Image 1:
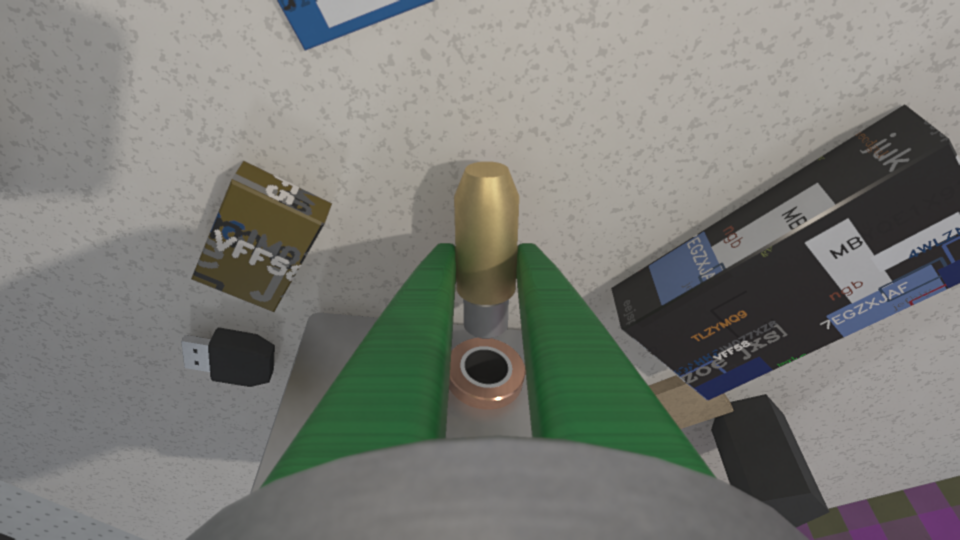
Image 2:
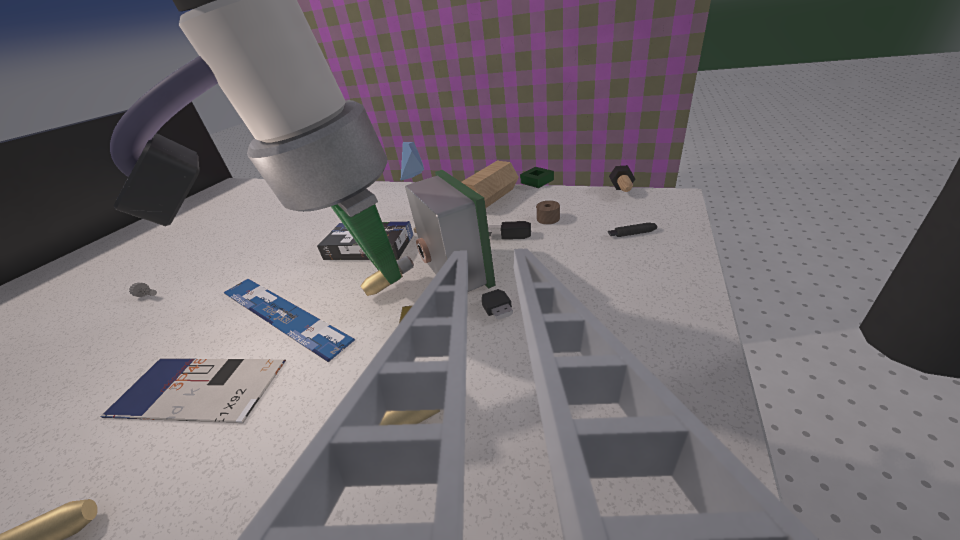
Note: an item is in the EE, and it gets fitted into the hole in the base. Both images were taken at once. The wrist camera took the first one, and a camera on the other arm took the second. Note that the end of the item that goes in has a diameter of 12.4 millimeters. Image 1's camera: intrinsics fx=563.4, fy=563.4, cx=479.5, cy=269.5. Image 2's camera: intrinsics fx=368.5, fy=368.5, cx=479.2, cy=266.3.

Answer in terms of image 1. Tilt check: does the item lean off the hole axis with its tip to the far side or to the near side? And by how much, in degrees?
near side, 8.3°
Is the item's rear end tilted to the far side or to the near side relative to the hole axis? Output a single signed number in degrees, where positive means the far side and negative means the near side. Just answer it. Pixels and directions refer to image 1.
8.3
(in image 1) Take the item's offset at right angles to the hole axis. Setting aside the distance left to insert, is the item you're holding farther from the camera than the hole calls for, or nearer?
Farther
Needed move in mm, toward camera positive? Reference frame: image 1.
3.9 mm
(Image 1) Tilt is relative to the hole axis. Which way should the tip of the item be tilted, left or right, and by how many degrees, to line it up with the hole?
Left, 8.1 degrees
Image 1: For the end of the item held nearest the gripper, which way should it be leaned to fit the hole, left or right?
right
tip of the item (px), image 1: (485, 329)
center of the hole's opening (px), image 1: (486, 366)
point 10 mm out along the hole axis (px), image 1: (491, 343)
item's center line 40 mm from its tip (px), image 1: (486, 198)
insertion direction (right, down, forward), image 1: [-0.12, 0.75, 0.65]
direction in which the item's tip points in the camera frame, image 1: [0.00, 0.85, 0.53]
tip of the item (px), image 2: (411, 260)
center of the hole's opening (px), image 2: (421, 251)
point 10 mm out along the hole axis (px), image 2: (410, 255)
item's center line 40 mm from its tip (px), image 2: (371, 285)
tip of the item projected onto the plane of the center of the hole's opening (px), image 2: (422, 256)
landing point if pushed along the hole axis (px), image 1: (481, 354)
